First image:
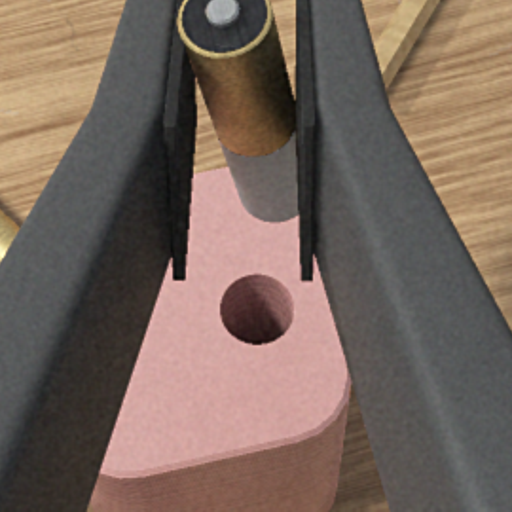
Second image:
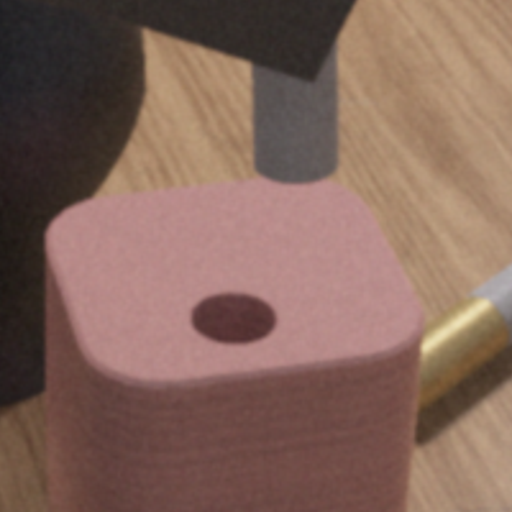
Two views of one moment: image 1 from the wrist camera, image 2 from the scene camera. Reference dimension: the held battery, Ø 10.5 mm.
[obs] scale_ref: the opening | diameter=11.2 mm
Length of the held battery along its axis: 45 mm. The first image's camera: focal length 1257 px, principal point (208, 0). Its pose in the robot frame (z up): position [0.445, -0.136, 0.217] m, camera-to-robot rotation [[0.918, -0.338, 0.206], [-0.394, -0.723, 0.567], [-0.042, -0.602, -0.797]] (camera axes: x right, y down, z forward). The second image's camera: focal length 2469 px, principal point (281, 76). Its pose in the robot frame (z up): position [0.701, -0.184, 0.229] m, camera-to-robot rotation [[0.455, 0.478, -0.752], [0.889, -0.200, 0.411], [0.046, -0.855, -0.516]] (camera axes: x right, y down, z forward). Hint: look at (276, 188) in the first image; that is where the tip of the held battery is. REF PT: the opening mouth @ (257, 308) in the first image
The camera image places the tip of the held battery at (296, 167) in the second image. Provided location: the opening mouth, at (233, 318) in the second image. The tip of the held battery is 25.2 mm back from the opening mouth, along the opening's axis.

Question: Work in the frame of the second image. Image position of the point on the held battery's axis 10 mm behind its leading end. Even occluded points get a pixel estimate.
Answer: (295, 93)
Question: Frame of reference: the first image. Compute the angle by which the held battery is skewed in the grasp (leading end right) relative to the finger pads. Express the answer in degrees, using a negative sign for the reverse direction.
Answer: 7
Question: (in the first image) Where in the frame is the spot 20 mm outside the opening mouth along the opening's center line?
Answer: (255, 249)
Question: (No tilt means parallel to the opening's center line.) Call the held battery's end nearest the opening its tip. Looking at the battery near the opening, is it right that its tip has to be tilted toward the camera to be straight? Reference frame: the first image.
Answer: Yes
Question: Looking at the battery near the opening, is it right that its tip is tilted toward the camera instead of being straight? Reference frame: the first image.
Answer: No
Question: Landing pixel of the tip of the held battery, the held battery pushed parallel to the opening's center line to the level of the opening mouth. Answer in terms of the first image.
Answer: (276, 267)
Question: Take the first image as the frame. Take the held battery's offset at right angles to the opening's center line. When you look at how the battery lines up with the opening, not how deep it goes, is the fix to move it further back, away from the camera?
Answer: No
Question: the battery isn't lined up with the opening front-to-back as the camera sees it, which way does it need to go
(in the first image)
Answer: forward, toward the camera
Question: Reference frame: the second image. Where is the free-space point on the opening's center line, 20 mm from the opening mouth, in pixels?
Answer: (239, 188)
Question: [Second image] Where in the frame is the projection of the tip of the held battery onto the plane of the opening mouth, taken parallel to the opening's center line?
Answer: (286, 332)
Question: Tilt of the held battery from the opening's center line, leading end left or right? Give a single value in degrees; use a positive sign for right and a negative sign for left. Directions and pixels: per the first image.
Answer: 8
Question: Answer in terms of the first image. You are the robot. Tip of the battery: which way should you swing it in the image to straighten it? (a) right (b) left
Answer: b
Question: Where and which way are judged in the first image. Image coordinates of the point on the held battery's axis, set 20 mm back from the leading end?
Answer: (255, 119)
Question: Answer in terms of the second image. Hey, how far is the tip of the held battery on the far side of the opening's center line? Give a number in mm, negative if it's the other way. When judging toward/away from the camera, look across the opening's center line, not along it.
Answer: -2
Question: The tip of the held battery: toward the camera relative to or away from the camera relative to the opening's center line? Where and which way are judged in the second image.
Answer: Toward
